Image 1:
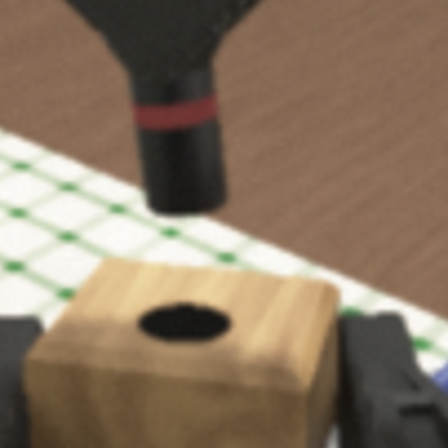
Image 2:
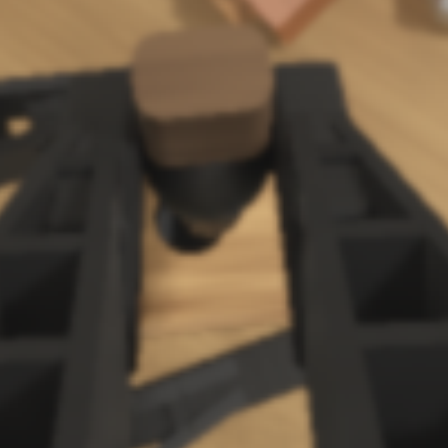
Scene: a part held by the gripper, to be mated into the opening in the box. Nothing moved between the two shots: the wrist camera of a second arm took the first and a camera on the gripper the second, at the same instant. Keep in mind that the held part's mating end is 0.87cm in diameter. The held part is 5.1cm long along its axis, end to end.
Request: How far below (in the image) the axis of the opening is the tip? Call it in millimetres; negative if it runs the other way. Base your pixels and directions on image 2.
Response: -0.7

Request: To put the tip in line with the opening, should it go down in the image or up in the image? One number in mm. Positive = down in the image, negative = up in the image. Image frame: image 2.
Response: +0.7

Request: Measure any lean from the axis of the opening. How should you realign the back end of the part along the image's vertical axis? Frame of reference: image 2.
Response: Tilt it down

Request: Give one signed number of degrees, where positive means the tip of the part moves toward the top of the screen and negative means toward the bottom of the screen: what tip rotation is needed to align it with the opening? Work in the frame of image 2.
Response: 7

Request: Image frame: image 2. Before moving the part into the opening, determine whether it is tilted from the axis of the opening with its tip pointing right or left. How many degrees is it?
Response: 0°

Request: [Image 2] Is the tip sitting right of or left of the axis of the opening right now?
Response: Right

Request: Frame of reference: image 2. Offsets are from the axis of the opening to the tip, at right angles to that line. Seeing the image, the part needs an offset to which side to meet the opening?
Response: The left
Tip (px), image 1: (187,205)
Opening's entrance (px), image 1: (184,322)
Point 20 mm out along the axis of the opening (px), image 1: (185,136)
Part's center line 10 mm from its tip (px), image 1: (175,111)
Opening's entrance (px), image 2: (190,216)
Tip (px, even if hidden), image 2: (210,201)
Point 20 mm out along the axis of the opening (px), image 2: (186,200)
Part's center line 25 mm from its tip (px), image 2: (207,146)
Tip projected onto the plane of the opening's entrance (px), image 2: (211,210)
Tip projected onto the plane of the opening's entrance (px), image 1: (187,310)
